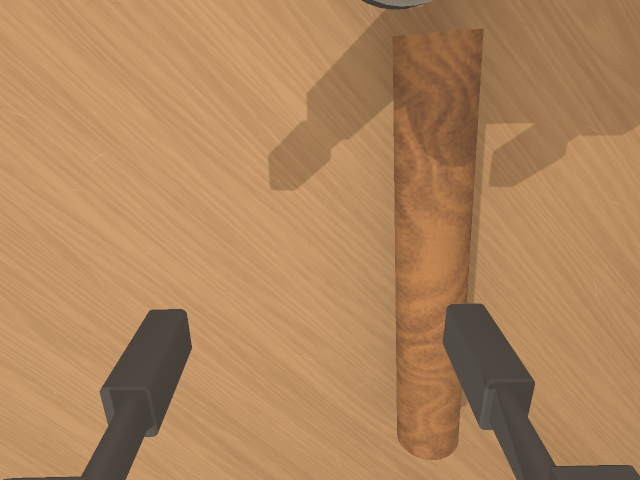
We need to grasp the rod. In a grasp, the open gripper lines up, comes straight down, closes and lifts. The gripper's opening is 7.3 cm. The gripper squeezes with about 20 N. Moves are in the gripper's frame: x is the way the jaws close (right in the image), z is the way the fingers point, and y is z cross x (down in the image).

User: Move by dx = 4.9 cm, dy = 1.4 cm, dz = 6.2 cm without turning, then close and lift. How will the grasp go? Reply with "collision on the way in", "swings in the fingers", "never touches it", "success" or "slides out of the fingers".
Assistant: success

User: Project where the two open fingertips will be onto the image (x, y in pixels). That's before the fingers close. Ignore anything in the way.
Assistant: [344, 271] and [515, 268]

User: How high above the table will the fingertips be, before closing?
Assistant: 1.4 cm
